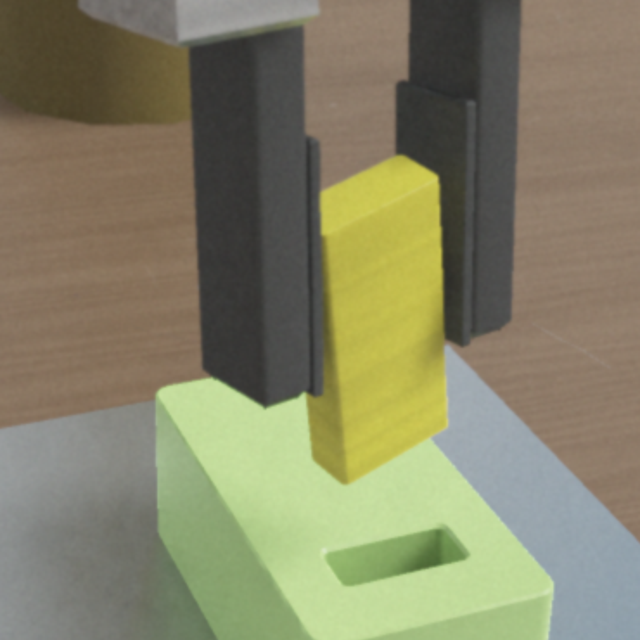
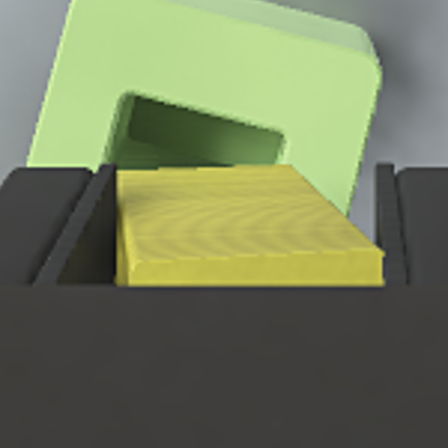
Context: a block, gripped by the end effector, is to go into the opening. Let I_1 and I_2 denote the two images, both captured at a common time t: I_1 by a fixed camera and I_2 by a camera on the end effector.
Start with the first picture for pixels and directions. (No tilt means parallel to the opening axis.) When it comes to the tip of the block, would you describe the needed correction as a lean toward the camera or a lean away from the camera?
Toward
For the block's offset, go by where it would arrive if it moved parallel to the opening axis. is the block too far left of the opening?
yes
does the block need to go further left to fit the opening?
no
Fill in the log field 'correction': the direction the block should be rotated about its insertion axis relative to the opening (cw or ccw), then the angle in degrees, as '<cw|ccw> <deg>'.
cw 14.5
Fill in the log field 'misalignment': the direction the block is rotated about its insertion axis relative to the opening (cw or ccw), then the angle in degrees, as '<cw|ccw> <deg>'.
ccw 14.5
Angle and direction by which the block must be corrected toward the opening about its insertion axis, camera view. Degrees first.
14.5° clockwise
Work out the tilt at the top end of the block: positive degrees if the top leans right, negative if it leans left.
-5.2°
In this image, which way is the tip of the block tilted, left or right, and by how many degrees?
Right, 5.2 degrees
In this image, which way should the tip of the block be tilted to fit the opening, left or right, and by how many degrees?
Left, 5.2 degrees
